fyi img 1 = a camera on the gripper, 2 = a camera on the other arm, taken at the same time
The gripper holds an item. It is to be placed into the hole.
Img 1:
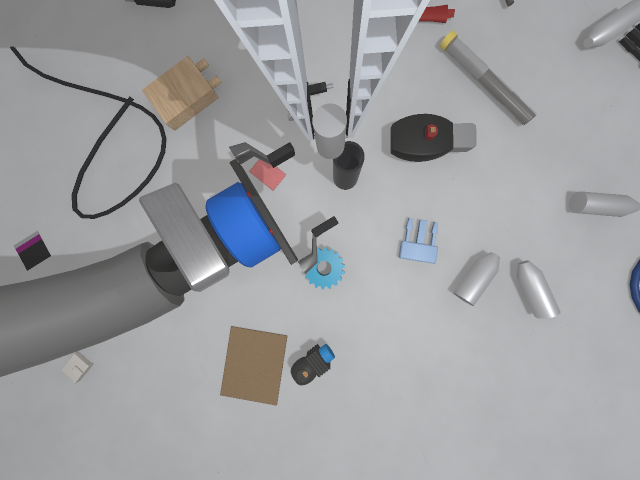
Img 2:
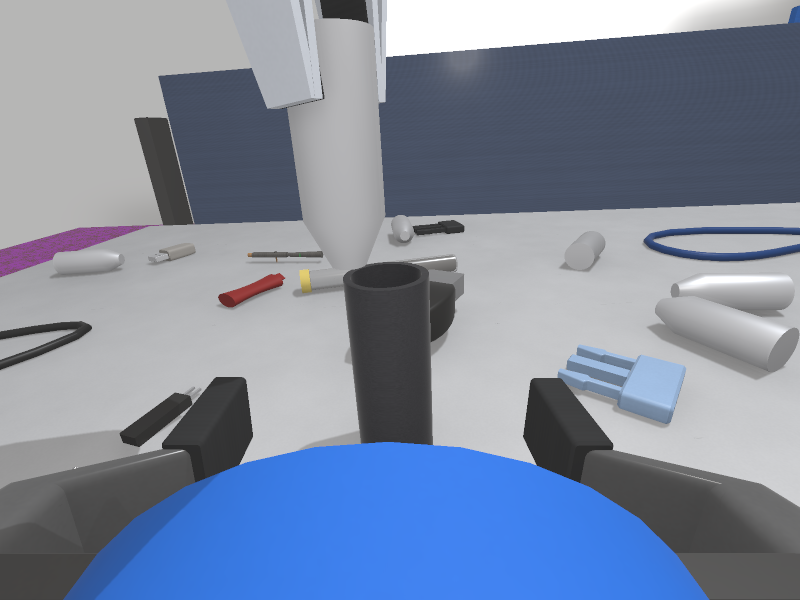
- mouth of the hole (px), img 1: (348,156)
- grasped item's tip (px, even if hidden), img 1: (330,151)
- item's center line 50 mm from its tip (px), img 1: (329,120)
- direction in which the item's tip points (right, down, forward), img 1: [0.05, 0.04, 1.00]
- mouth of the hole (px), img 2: (385,274)
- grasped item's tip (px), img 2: (349,264)
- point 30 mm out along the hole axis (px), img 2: (378,163)
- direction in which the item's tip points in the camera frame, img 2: [0.06, 0.92, 0.38]
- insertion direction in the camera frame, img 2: [0.06, 0.92, 0.38]
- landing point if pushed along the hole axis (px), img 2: (352,290)
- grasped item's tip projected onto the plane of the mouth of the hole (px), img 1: (330,154)

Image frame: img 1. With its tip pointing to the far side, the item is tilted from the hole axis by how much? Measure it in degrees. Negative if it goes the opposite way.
0

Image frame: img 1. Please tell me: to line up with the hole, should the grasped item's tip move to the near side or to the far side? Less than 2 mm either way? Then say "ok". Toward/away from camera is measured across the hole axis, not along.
ok

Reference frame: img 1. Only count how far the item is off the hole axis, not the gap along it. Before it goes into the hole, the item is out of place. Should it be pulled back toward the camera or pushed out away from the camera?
Pulled back

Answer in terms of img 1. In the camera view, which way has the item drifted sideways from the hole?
To the left

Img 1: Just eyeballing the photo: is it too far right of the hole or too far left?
It's too far left.
